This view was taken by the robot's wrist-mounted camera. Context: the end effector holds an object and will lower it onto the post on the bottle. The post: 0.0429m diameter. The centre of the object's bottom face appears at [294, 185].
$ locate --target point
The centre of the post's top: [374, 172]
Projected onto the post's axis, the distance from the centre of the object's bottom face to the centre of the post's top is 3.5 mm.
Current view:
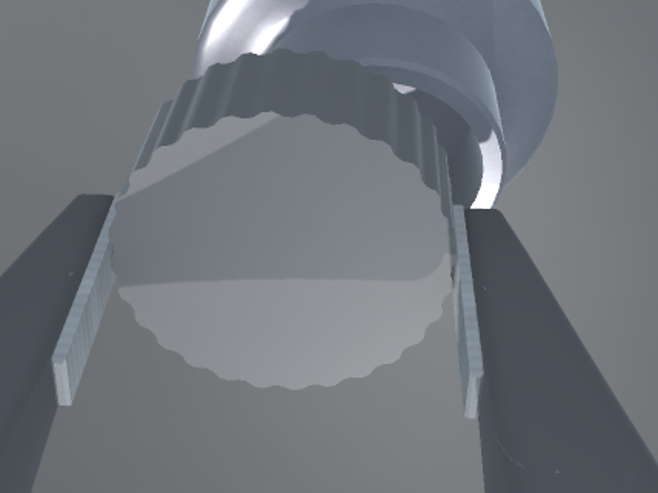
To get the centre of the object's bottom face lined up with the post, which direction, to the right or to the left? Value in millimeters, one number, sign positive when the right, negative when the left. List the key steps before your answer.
Leading end at [294, 185], post at [374, 172]
Gap along the axis ≈ 3.5 mm
Pushed straight on, it lands at [296, 171]
Its miss has a component of 77.7 px to the left
Scale that way ≈ 6.21 px/mm
Offset = 77.7 / 6.21 = 12.5 mm
=> 12.5

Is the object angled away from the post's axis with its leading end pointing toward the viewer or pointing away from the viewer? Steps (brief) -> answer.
Leading end at [294, 185]
10 mm back along its center line: [288, 226]
If it were straight, that would be at [289, 230]
The difference has a component of 3.8 px toward the viewer
At about 5.08 px/mm, that's 3.8 / 5.08 = 0.7 mm
Its tail end leans asin(0.7 / 10) = 4° that way, so its leading end points away from the viewer
=> Away

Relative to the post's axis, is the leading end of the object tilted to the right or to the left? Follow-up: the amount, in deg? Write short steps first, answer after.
Leading end at [294, 185]
10 mm back along its center line: [288, 226]
If it were straight, that would be at [289, 230]
The difference has a component of 1.3 px to the left
At about 6.76 px/mm, that's 1.3 / 6.76 = 0.2 mm
Its tail end leans asin(0.2 / 10) = 1° that way, so its leading end points to the right
=> 1 degree right

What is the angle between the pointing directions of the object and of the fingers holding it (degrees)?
2

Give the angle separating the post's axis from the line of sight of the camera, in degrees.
40

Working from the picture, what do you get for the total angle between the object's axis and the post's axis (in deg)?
4
